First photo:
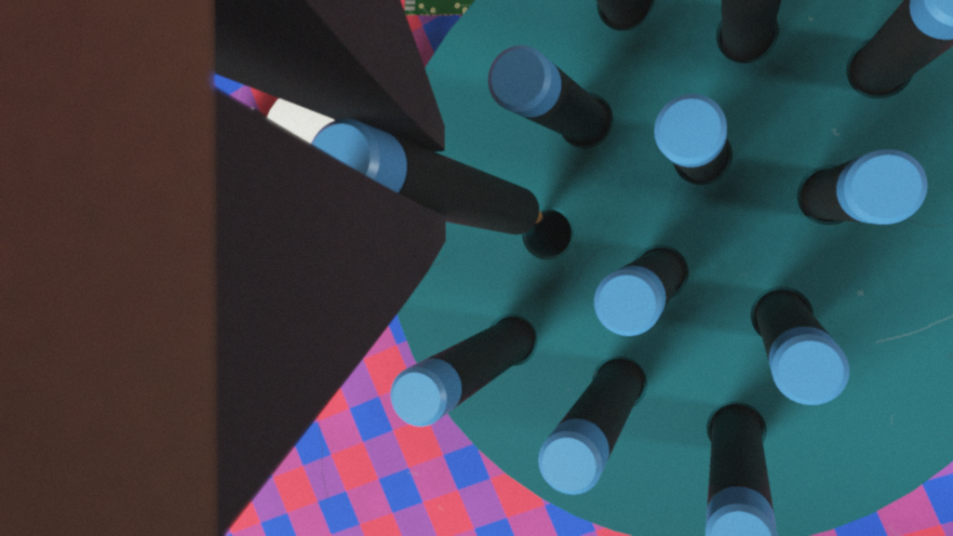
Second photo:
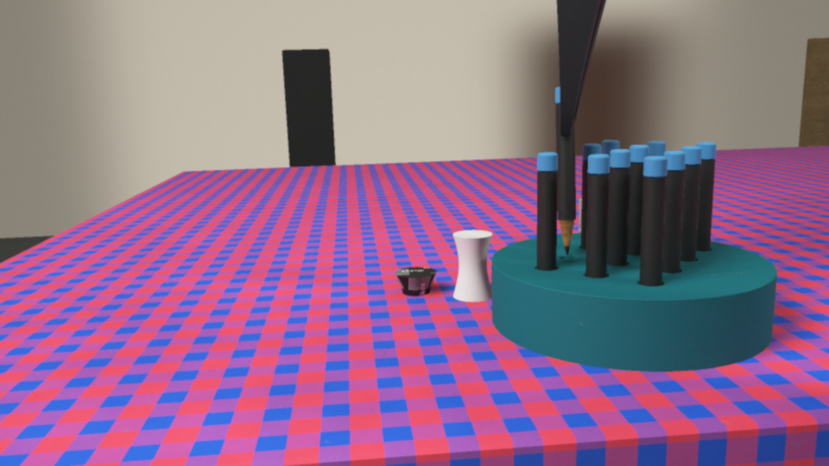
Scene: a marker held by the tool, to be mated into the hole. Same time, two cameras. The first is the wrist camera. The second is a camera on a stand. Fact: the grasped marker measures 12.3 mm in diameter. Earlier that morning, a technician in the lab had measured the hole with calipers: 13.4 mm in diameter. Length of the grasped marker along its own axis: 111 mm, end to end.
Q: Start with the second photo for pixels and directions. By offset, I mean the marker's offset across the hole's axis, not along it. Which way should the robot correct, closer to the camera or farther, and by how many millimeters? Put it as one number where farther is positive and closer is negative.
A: -4 mm
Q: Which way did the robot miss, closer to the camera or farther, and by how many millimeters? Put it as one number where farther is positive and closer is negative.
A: +4 mm
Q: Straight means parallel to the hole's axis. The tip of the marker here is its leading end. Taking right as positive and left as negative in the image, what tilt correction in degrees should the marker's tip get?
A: -2°
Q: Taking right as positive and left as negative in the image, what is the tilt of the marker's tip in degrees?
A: 2°
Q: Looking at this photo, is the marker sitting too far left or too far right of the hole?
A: It's sitting too far left.
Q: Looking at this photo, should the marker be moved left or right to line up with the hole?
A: It should be moved right.
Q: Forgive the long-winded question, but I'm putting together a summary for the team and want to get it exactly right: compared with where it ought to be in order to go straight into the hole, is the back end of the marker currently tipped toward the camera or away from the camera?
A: Away
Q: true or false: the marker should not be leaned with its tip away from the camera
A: false
